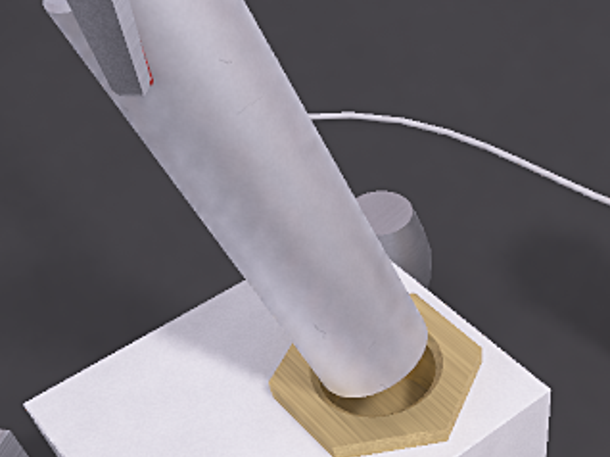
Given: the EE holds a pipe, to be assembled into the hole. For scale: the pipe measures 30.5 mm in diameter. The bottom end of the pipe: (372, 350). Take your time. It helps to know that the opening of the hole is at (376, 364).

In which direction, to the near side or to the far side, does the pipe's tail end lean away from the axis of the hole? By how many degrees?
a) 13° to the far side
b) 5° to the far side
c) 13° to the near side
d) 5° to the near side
b
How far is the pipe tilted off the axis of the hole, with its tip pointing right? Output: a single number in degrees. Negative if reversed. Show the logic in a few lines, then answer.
Tip at (372, 350)
50 mm back along its center line: (273, 198)
If it were straight, that would be at (346, 189)
The difference has a component of 74.3 px left
At about 4.71 px/mm, that's 74.3 / 4.71 = 15.8 mm
Its tail end leans asin(15.8 / 50) = 18° that way, so its tip points right
Final answer: 18
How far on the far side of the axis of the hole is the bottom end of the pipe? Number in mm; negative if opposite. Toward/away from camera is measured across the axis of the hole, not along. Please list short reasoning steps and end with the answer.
Tip at (372, 350), hole at (376, 364)
Gap along the axis ≈ 7.7 mm
Pushed straight in, it lands at (376, 370)
Its miss has a component of 5.6 px to the near side
Scale that way ≈ 2.82 px/mm
Offset = 5.6 / 2.82 = 2.0 mm
Final answer: -2.0
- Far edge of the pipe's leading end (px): (368, 312)
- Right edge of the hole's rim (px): (434, 356)
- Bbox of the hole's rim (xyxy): [317, 322, 435, 410]
